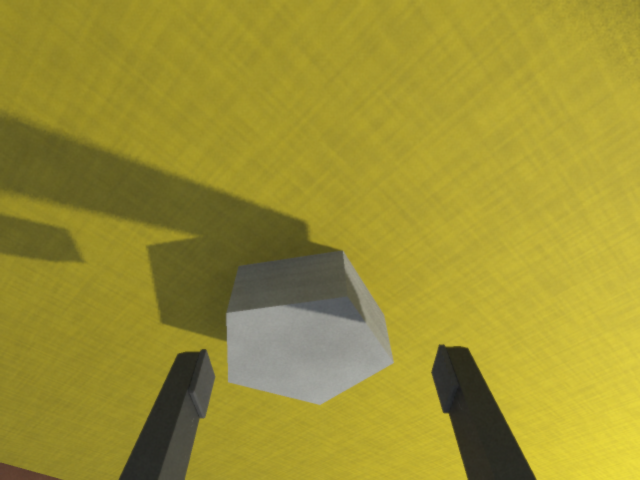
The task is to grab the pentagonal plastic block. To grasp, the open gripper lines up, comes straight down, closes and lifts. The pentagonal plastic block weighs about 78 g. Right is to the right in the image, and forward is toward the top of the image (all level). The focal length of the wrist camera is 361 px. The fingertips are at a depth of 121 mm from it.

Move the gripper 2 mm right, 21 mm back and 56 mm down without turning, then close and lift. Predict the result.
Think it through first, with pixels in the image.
Open fingertips: [249, 289] and [400, 286]
Their height above the table: -15 mm
Way in: a finger hits the pentagonal plastic block at [236, 370].
Answer: A finger hits the pentagonal plastic block on the way in.

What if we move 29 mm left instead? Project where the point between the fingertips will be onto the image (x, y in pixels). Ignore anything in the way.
[237, 361]

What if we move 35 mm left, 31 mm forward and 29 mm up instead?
[167, 389]

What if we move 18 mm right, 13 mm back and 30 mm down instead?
[362, 316]

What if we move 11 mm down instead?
[322, 333]

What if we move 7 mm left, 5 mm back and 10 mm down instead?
[303, 345]
